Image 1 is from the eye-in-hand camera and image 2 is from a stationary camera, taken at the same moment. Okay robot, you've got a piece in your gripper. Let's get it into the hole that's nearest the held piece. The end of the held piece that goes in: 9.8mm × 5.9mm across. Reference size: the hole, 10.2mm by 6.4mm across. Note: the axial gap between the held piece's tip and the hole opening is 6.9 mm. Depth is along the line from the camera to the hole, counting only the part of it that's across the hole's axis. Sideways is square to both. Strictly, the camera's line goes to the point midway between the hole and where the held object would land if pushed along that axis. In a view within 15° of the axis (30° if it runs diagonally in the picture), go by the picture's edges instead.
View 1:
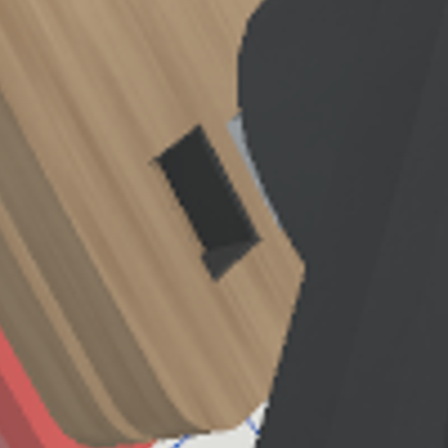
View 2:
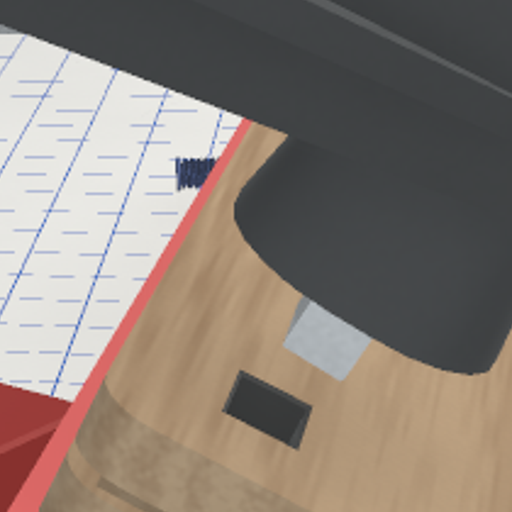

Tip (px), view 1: (269, 161)
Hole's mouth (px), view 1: (207, 202)
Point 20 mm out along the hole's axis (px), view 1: (399, 147)
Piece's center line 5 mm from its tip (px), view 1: (320, 147)
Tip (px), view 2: (317, 344)
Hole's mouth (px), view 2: (268, 408)
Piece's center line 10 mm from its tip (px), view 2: (379, 254)
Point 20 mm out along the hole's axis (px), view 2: (371, 215)
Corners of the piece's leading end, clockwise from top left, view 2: (296, 309), (351, 342), (340, 381), (282, 346)
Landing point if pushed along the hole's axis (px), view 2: (283, 409)
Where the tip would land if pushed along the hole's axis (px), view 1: (207, 179)
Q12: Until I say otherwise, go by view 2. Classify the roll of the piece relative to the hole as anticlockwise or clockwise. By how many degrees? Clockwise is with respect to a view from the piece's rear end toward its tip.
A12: Anticlockwise, 1°
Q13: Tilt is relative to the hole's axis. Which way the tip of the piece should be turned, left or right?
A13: It should be turned to the right.
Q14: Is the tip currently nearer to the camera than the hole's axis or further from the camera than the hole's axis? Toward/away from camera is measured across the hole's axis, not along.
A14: Further
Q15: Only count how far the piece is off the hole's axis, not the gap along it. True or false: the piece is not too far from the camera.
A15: False
